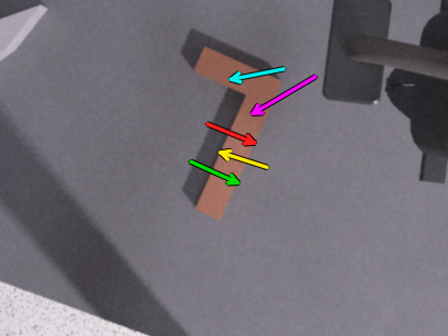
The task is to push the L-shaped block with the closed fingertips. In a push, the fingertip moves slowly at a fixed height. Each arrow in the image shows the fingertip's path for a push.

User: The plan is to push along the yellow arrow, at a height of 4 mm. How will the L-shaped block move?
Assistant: It slides, and turns clockwise by about 20° (seen from above).

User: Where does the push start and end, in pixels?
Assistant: From (267, 167) to (220, 152)
